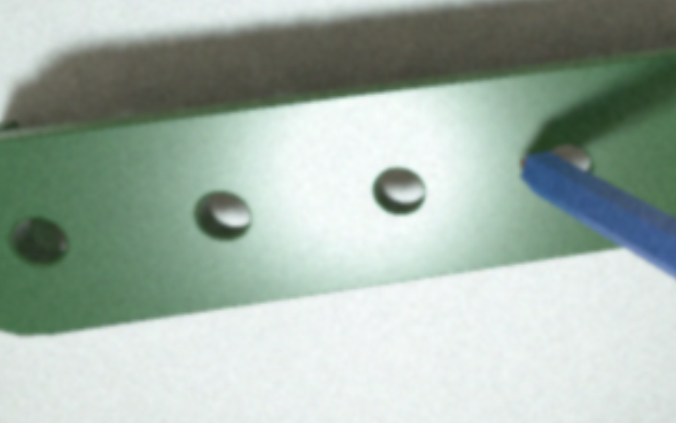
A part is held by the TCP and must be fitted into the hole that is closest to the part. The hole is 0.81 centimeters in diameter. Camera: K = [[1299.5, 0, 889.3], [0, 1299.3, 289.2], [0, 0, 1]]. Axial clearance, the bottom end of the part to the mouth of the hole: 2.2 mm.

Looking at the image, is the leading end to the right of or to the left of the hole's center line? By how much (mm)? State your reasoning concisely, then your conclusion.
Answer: Leading end at [521, 160], hole at [567, 167]
Gap along the axis ≈ 2.2 mm
Pushed straight in, it lands at [521, 157]
Its miss has a component of 45.1 px to the left
Scale that way ≈ 5.75 px/mm
Offset = 45.1 / 5.75 = 7.8 mm
So: left, 7.8 mm
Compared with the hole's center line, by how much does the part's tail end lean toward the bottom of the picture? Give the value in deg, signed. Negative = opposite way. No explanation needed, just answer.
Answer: -1
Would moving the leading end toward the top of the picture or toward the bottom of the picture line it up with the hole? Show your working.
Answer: Leading end at [521, 160], hole at [567, 167]
Gap along the axis ≈ 2.2 mm
Pushed straight in, it lands at [521, 157]
Its miss has a component of 12.5 px toward the top of the picture
Scale that way ≈ 5.44 px/mm
Offset = 12.5 / 5.44 = 2.3 mm
So: down
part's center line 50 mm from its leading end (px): [636, 226]
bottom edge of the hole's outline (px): [569, 189]
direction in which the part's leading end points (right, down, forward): [-0.56, -0.27, 0.78]
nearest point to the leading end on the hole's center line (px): [567, 170]
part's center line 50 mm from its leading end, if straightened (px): [506, 248]
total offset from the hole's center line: 8.2 mm
